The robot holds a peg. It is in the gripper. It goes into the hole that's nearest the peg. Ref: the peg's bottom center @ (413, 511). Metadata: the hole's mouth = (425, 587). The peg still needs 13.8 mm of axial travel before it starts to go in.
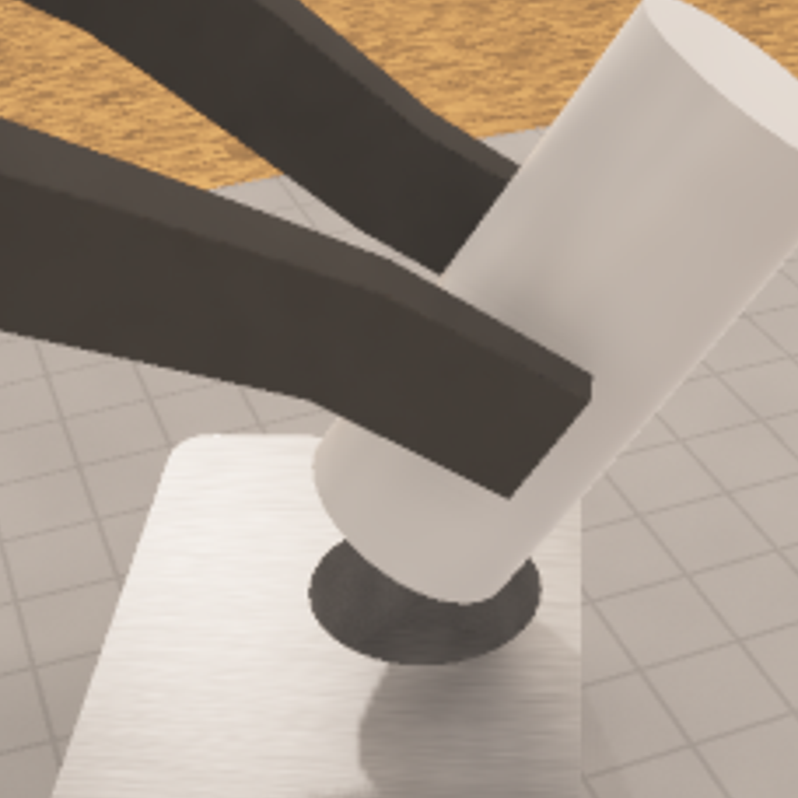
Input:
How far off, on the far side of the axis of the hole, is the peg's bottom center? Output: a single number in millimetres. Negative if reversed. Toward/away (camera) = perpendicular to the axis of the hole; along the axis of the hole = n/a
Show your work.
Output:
Bottom at (413, 511), hole at (425, 587)
Gap along the axis ≈ 13.8 mm
Pushed straight in, it lands at (415, 594)
Its miss has a component of 7.6 px nearer to the camera
Scale that way ≈ 4.75 px/mm
Offset = 7.6 / 4.75 = 1.6 mm
=> -1.6

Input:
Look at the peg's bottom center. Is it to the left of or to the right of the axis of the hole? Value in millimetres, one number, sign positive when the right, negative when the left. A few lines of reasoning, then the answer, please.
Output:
Bottom at (413, 511), hole at (425, 587)
Gap along the axis ≈ 13.8 mm
Pushed straight in, it lands at (415, 594)
Its miss has a component of 9.8 px to the left
Scale that way ≈ 7.46 px/mm
Offset = 9.8 / 7.46 = 1.3 mm
=> -1.3

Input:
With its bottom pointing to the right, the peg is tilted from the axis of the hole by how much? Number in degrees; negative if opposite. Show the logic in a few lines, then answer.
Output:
Bottom at (413, 511)
50 mm back along its center line: (645, 221)
If it were straight, that would be at (398, 152)
The difference has a component of 245.4 px to the right
At about 8.84 px/mm, that's 245.4 / 8.84 = 27.8 mm
Its tail end leans asin(27.8 / 50) = 34° that way, so its bottom points to the left
=> -34

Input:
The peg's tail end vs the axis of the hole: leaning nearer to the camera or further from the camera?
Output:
nearer
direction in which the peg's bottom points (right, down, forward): [-0.46, 0.66, 0.60]
